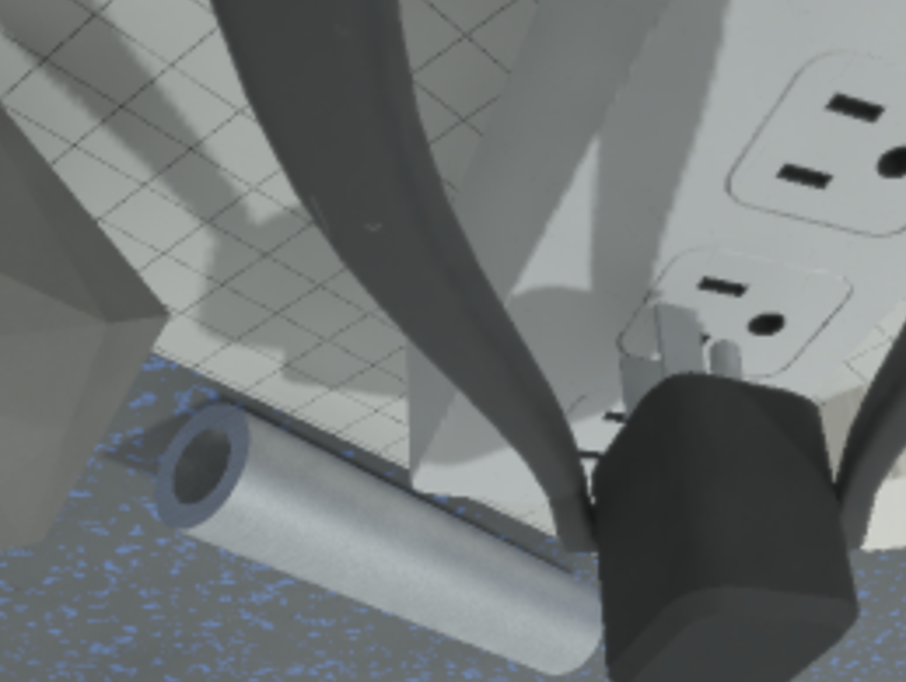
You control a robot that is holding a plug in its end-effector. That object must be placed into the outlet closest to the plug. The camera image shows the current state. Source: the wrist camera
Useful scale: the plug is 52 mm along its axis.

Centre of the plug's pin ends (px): (688, 339)
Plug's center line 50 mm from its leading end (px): (730, 646)
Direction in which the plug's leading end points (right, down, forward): [-0.12, -0.86, 0.50]
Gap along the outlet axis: 5.3 mm
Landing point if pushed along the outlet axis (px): (683, 311)

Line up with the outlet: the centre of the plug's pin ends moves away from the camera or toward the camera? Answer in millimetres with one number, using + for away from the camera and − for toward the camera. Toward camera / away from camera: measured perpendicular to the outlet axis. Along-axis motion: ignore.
3.9

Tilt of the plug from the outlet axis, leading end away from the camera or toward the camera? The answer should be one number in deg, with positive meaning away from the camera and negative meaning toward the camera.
2

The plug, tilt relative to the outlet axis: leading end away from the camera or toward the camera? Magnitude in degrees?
Away, 2 degrees
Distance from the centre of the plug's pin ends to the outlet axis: 8.3 mm
